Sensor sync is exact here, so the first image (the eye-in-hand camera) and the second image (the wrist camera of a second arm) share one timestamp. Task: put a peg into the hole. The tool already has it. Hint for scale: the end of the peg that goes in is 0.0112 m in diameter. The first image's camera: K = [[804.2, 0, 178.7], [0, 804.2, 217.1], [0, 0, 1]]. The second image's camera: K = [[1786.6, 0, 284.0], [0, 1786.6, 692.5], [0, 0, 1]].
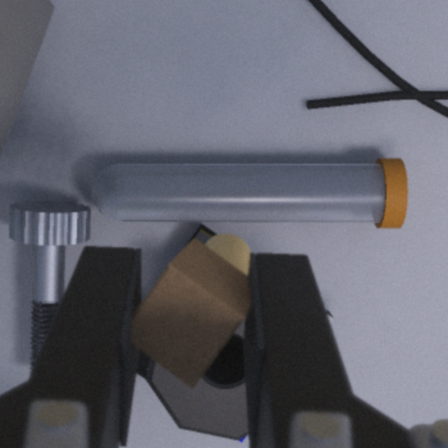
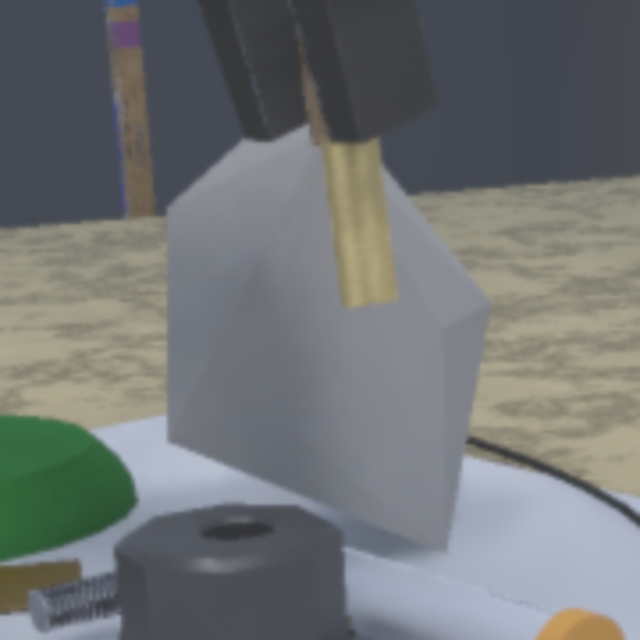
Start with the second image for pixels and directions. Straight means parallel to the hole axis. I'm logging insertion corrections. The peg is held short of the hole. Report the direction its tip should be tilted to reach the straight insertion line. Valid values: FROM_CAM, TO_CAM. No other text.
FROM_CAM
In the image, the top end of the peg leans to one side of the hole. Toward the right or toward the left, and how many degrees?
Toward the left, 4.4°
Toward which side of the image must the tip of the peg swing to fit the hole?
Left
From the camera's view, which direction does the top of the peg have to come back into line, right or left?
Right
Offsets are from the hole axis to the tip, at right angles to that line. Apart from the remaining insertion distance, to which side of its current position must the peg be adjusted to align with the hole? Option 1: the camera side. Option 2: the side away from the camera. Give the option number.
1
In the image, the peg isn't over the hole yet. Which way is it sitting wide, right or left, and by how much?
Right, 28.3 mm
